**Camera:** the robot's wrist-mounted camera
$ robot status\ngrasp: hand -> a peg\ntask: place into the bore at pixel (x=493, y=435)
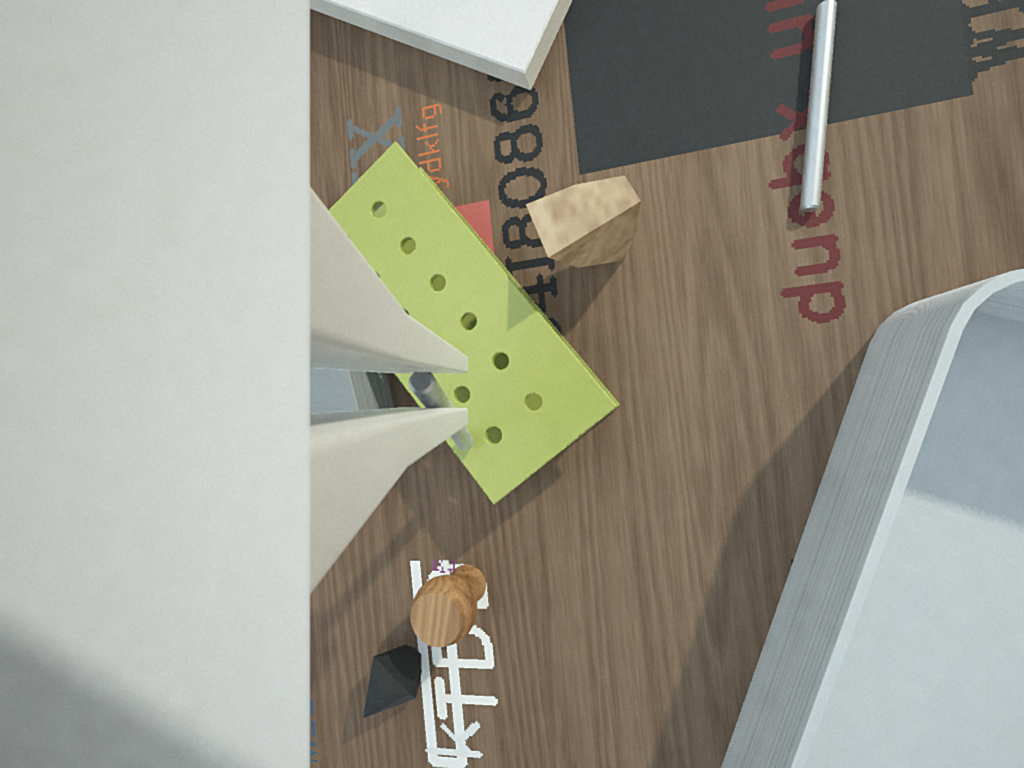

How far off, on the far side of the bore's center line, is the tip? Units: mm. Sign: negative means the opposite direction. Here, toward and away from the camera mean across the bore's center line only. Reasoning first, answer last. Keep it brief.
Tip at (465, 442), bore at (493, 435)
Gap along the axis ≈ 2.1 mm
Pushed straight in, it lands at (467, 442)
Its miss has a component of 26.3 px further from the camera
Scale that way ≈ 3.02 px/mm
Offset = 26.3 / 3.02 = 8.7 mm
=> +8.7
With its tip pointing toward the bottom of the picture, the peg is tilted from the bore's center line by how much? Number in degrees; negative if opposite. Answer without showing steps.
+13
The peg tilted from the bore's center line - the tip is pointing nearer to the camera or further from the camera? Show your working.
Tip at (465, 442)
50 mm back along its center line: (433, 398)
If it were straight, that would be at (388, 465)
The difference has a component of 55.5 px nearer to the camera
At about 4.23 px/mm, that's 55.5 / 4.23 = 13.1 mm
Its back end leans asin(13.1 / 50) = 15° that way, so its tip points further from the camera
=> Further
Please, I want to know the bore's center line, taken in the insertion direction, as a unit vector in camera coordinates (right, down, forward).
[0.24, 0.00, 0.97]
